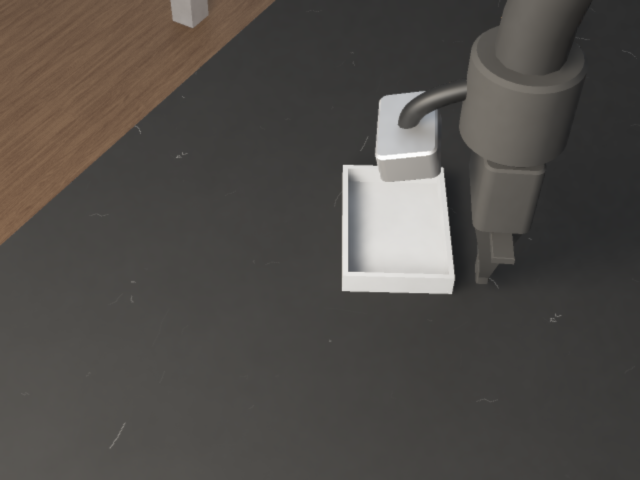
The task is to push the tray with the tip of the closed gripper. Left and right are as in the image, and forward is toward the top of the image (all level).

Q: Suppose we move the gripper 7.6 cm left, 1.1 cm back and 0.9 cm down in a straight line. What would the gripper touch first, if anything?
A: The tray
